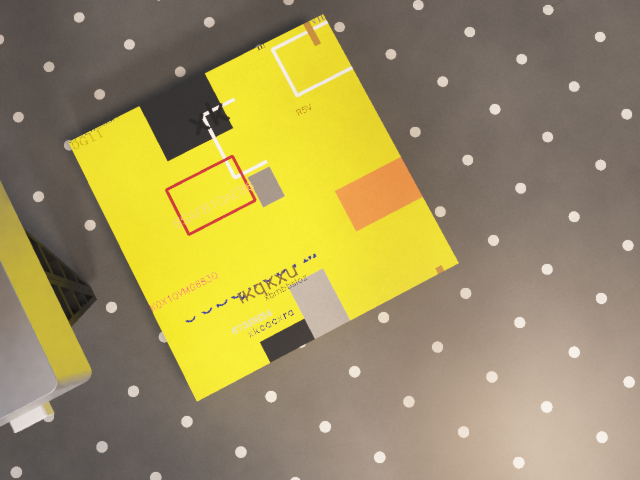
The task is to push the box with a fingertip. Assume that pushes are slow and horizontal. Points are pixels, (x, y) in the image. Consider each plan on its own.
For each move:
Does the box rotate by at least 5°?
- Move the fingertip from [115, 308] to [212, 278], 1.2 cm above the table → Yes.
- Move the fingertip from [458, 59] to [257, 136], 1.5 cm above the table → Yes.
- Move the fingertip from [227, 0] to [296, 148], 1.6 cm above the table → Yes.
